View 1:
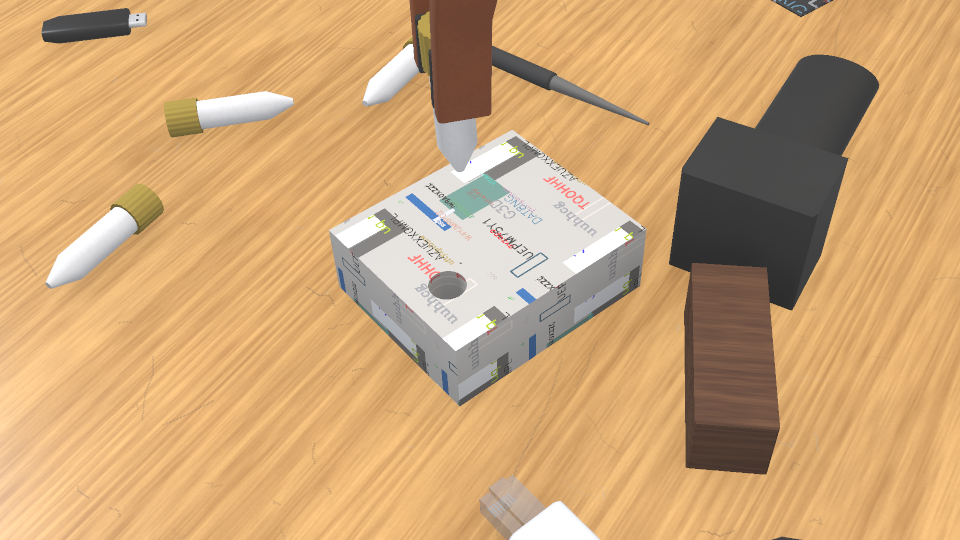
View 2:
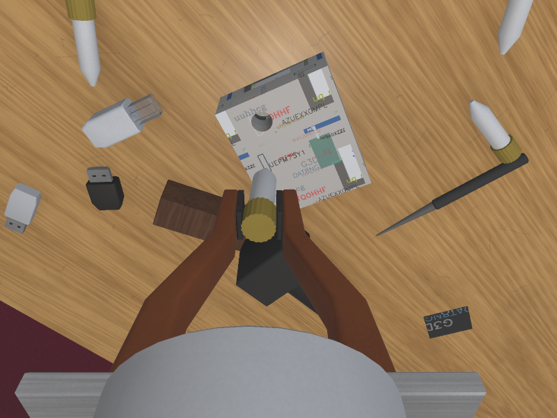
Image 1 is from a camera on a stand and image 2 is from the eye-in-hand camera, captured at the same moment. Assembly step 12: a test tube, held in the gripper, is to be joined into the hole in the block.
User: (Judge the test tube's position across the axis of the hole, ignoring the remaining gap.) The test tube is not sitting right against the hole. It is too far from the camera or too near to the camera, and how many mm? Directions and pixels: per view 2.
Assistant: Too far from the camera, by 6.1 mm.
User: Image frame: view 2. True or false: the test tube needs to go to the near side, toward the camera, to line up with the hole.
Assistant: True
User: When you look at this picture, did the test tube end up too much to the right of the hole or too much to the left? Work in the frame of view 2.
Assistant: right
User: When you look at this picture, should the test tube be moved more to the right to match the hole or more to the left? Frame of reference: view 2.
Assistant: left
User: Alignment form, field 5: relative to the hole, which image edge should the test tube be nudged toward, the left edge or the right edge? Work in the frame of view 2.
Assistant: Left edge
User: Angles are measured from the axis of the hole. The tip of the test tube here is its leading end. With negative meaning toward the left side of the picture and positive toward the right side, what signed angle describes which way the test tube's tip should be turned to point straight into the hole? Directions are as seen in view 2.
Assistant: -2°
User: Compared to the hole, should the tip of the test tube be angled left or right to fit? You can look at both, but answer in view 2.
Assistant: Left.
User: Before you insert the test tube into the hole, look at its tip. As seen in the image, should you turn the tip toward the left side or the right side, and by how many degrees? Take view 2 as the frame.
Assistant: The left side, 2 degrees
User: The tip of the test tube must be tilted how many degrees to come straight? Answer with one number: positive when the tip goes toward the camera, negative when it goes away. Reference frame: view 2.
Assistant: +2°
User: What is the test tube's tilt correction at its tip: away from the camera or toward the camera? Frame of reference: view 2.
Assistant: The tip needs 2° toward the camera.
